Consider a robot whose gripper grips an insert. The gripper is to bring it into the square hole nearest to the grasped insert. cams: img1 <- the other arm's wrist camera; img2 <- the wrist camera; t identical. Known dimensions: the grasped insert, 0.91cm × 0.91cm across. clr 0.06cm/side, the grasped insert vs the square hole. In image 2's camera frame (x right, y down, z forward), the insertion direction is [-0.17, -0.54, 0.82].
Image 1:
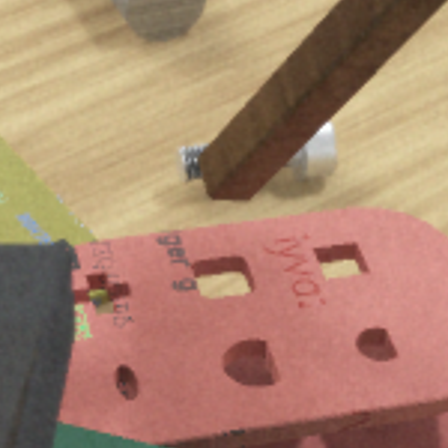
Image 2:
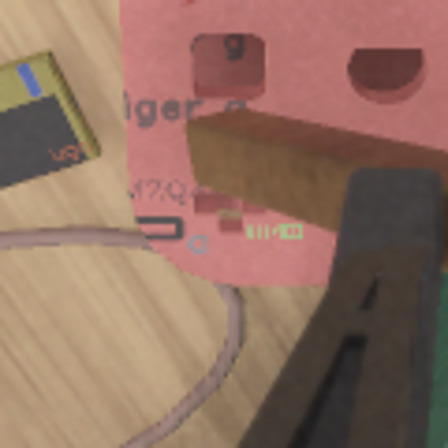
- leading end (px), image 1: [224, 177]
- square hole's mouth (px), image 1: [223, 276]
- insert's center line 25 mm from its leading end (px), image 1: [299, 98]
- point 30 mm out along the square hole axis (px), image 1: [231, 144]
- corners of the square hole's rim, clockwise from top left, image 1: [189, 261], [243, 254], [258, 291], [202, 299]
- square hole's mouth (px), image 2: [228, 67]
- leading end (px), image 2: [222, 147]
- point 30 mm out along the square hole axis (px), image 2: [230, 173]
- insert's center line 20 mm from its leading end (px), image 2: [281, 163]
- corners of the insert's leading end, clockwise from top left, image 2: [183, 119], [249, 106], [261, 173], [195, 188]
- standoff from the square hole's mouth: 22 mm
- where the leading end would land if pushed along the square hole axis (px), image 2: [222, 70]
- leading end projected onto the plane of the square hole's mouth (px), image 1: [219, 273]

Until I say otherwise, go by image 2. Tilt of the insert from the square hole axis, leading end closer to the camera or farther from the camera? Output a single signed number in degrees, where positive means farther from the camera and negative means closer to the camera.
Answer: +23

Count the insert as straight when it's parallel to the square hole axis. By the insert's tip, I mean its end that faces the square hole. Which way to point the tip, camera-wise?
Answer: Toward the camera.

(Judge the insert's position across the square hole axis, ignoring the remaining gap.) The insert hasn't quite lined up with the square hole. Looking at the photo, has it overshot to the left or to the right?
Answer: It has overshot to the left.

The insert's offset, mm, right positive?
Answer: -1 mm

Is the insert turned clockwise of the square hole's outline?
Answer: No.

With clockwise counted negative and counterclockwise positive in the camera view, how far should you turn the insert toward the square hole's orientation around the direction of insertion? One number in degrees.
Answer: -6°

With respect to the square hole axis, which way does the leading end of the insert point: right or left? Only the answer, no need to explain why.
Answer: left

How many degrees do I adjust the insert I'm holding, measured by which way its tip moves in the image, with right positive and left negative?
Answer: 20°

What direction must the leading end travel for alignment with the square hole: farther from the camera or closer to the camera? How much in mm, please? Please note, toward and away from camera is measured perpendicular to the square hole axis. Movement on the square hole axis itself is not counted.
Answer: 1 mm closer

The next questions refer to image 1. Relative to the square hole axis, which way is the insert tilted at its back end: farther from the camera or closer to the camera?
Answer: closer
